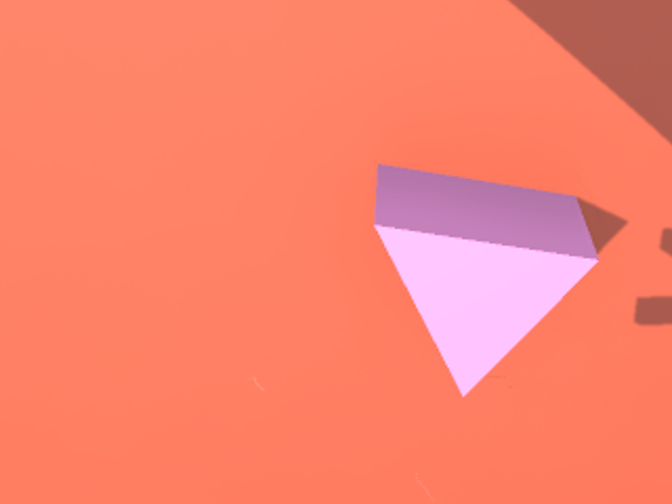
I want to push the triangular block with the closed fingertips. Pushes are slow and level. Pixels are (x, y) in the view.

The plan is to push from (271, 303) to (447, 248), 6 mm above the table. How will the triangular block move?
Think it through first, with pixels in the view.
In the view, it goes mostly right.
The center of mass is at (474, 262). Projected to the push's height, it's at (471, 239).
The push's line passes through the center of mass.
Pushing right, through the center of mass, slides it with almost no turn.
Answer: It slides along with almost no turn.
